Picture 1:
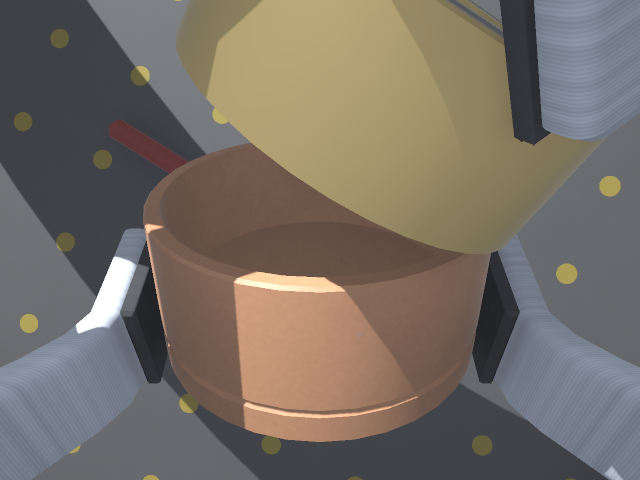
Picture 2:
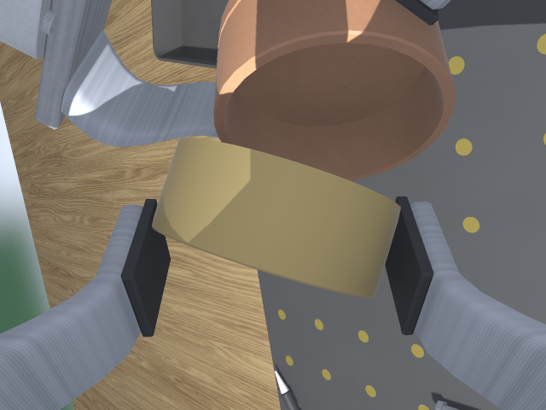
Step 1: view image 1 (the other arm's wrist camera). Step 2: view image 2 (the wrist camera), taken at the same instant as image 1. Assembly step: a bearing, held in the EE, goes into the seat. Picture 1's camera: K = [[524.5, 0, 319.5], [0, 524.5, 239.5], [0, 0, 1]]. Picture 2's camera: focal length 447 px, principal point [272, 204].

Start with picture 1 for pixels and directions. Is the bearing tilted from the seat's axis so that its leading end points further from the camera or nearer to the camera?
Further

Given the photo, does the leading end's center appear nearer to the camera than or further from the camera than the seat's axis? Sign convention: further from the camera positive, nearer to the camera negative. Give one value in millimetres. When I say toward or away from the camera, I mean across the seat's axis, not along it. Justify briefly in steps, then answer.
Picture 1: leading end at [357, 121], seat at [319, 190]
Picture 2: leading end at [288, 177], seat at [331, 125]
Let g be the gap along the axis, d the offset away from picture 1's camera, and s the offset to the right in picture 1
s ≈ 4.6 mm
In picture 1 it looks 8.0 mm out along the axis: 0.91 g + 0.41 d - 0.01 s = 8.0
In picture 2 it looks -8.9 mm across the axis (right is positive): 0.76 d - 0.65 s = -8.9
Solving: g = 12.3 mm, d = -7.8 mm
Answer: -7.8
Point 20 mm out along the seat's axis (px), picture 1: [319, 40]
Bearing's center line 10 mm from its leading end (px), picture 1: [406, 44]
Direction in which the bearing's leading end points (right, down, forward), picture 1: [-0.49, 0.72, 0.49]
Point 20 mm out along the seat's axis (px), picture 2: [338, 213]
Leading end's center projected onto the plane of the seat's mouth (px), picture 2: [287, 125]
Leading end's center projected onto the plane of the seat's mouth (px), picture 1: [354, 216]
